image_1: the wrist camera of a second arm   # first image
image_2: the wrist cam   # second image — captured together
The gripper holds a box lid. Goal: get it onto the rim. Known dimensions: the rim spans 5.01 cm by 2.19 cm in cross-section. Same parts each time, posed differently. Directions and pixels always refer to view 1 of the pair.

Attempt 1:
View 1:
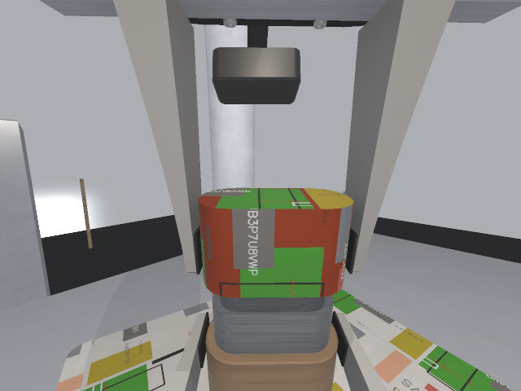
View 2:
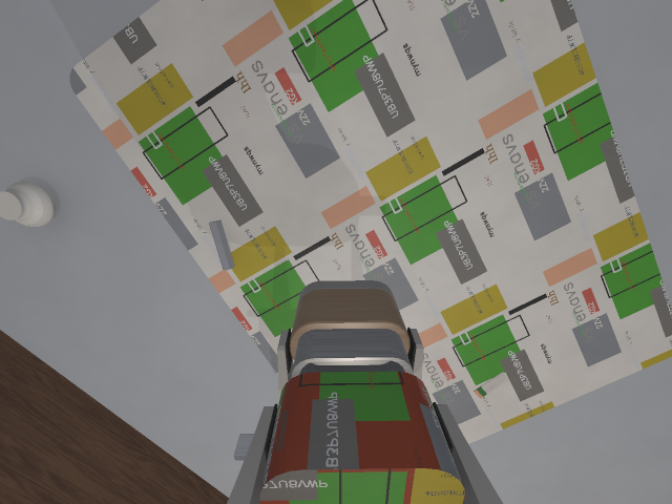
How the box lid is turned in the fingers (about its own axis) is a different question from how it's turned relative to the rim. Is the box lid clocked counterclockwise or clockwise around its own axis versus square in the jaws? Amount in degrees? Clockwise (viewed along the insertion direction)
0 degrees
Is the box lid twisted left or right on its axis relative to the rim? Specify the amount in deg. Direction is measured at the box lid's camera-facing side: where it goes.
0 degrees
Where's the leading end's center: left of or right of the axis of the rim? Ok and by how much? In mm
0.0 mm
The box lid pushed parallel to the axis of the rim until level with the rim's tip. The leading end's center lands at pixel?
(272, 294)
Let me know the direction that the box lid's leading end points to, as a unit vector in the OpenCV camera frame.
[-0.01, 0.96, 0.27]
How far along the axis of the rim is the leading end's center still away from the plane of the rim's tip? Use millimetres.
9.8 mm

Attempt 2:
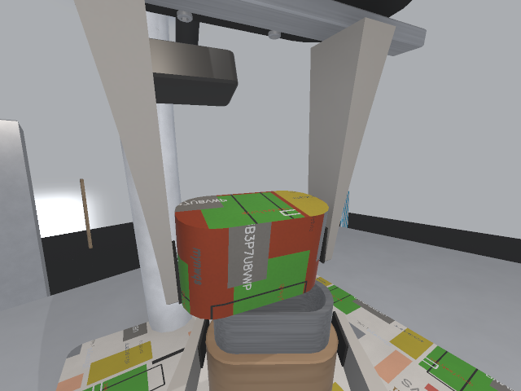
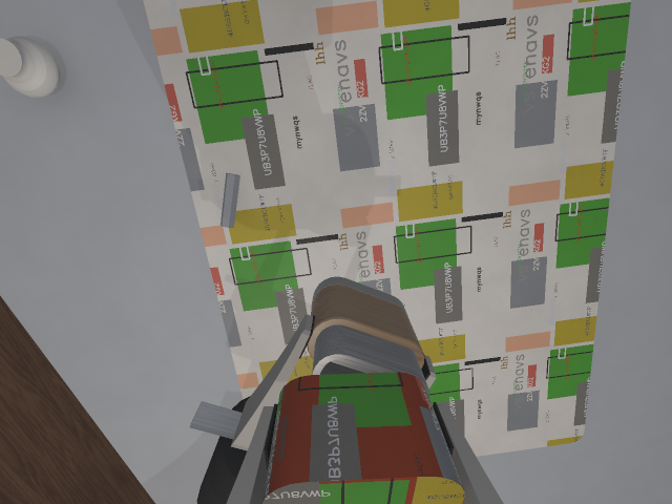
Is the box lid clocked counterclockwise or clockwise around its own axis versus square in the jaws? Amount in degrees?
0 degrees
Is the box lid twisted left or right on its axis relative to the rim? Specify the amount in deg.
23 degrees right
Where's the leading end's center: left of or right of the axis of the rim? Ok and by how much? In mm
8.4 mm left
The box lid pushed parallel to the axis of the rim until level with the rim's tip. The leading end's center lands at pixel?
(252, 296)
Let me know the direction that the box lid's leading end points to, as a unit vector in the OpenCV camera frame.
[-0.07, 0.94, 0.33]
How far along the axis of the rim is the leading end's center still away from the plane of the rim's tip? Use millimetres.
7.7 mm

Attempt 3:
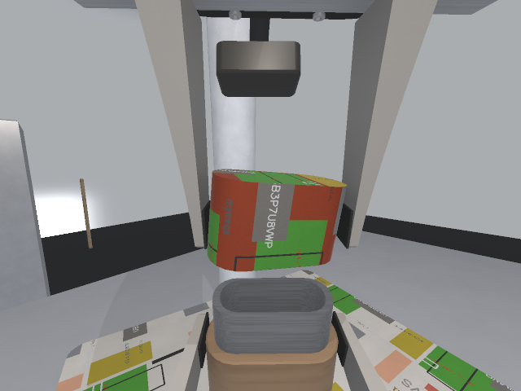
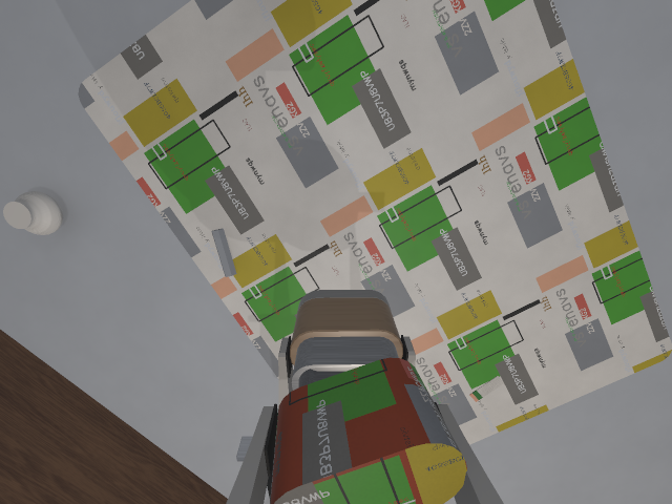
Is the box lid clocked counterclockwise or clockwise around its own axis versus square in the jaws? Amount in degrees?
17 degrees counterclockwise
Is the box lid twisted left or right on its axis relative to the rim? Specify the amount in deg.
17 degrees right
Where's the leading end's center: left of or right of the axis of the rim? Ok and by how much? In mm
0.9 mm left
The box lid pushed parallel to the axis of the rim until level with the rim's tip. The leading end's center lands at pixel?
(270, 281)
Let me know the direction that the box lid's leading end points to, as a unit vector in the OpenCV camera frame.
[-0.12, 0.96, 0.24]
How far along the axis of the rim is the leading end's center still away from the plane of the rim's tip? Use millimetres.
15.5 mm

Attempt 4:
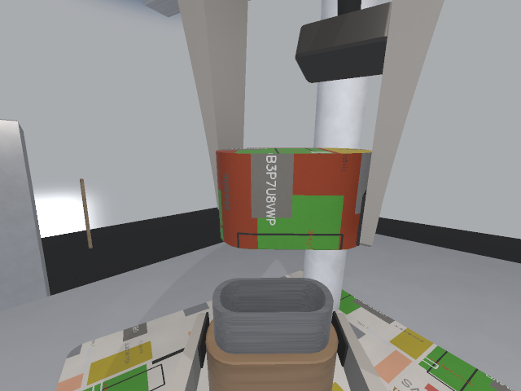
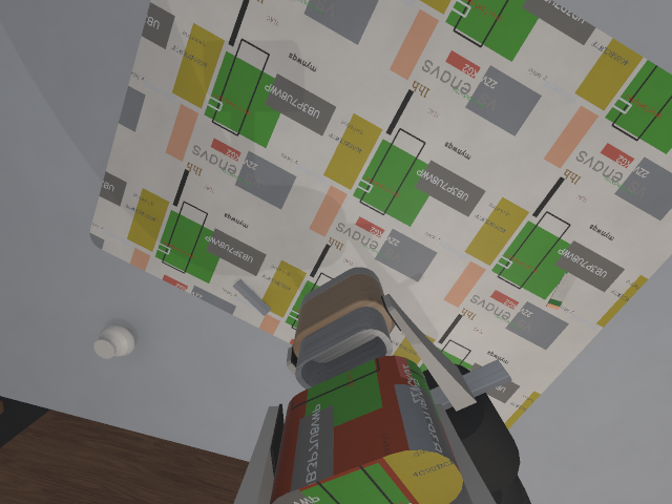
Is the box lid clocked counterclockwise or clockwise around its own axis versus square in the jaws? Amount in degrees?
30 degrees counterclockwise
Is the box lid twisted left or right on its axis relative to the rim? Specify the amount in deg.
2 degrees left
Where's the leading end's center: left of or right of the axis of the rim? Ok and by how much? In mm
6.1 mm right
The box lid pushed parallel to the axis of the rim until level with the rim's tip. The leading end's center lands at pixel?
(286, 288)
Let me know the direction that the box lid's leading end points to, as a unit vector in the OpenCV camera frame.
[0.00, 0.96, 0.27]
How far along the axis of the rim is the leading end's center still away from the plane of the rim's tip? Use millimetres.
26.5 mm

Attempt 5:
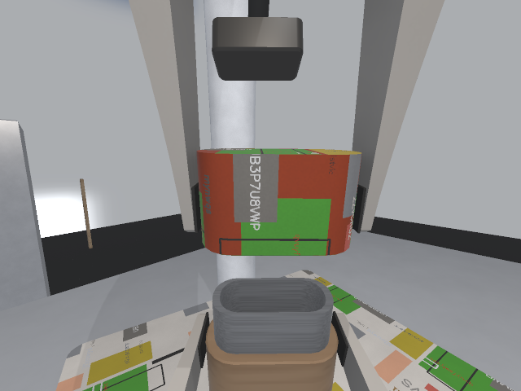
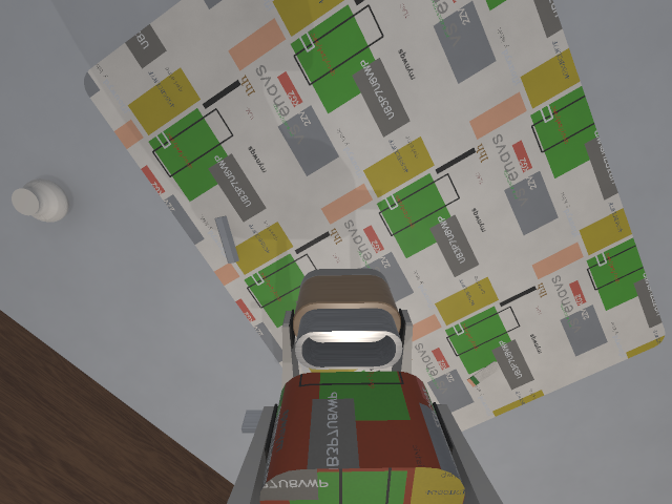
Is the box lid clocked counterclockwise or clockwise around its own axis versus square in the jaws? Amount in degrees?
0 degrees
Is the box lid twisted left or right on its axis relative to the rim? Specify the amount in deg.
0 degrees
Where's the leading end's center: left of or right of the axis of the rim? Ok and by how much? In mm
0.6 mm right
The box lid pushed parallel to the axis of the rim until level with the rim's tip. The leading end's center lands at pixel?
(274, 294)
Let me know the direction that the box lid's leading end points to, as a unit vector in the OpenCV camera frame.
[-0.01, 0.96, 0.27]
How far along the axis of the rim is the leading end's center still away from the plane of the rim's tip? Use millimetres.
26.5 mm

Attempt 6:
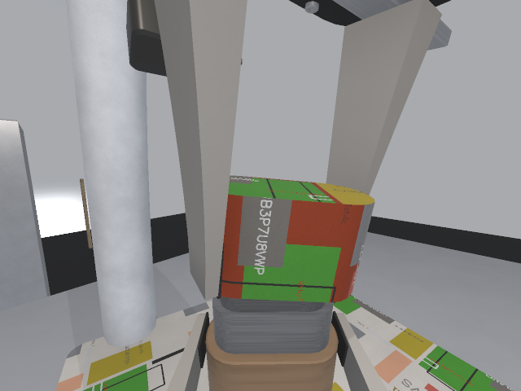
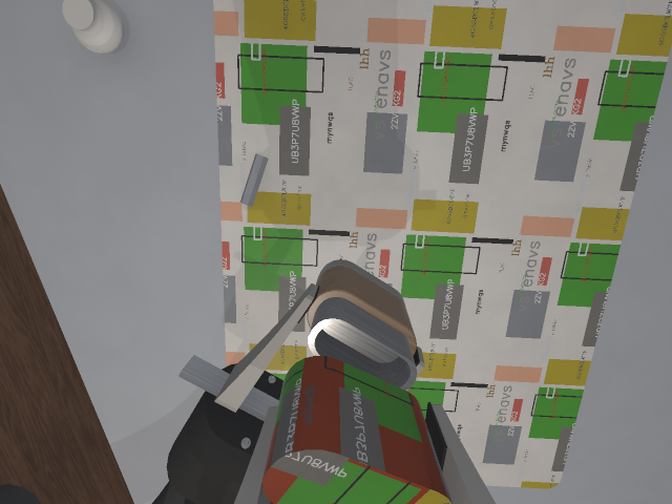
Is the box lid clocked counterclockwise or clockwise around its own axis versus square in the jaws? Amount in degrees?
30 degrees clockwise
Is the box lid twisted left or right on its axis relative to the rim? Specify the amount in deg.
2 degrees right
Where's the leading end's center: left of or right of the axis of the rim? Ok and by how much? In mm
1.1 mm right
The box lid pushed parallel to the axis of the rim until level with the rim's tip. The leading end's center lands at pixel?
(274, 307)
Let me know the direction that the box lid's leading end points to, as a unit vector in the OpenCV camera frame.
[-0.10, 0.96, 0.27]
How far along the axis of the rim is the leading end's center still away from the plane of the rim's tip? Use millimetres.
15.2 mm
